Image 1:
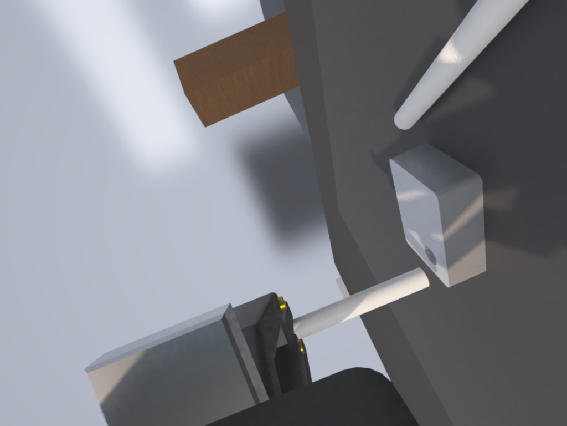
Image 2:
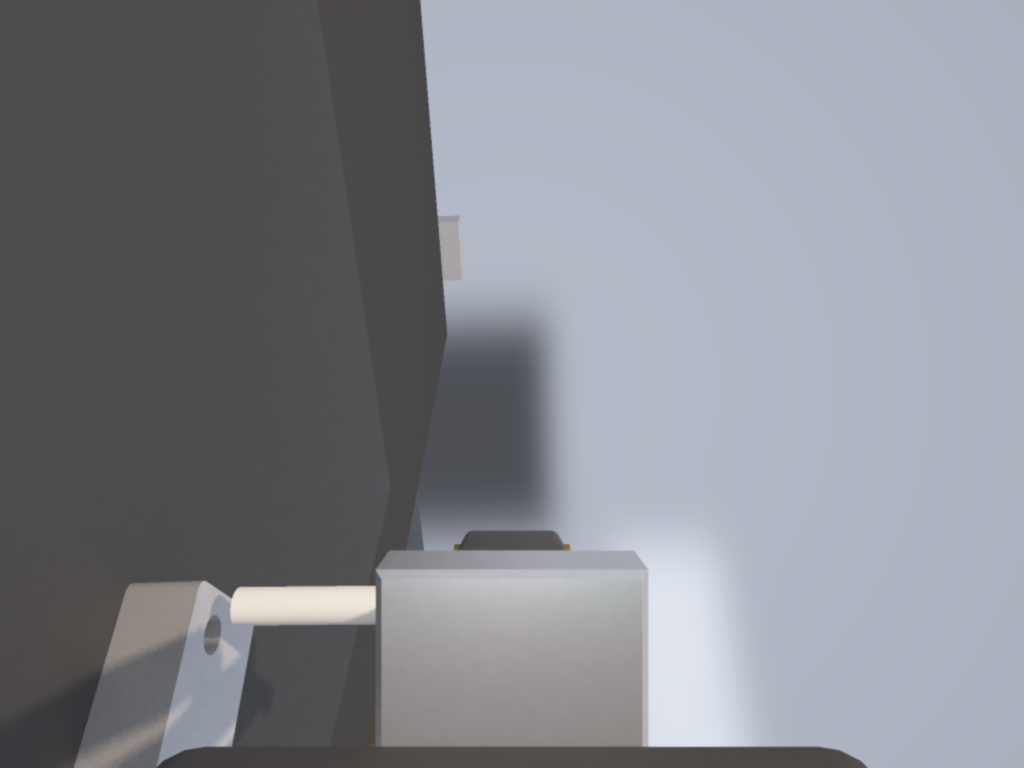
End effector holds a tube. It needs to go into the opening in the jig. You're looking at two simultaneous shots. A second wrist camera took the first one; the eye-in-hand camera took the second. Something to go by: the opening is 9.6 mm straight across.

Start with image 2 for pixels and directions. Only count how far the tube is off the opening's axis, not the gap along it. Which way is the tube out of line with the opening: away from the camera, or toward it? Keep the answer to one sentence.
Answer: It is out of line toward the camera.
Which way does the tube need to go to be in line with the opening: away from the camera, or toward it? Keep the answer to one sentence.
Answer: It needs to go away from the camera.
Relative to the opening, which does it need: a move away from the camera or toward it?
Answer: away
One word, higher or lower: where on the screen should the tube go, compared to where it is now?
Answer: lower
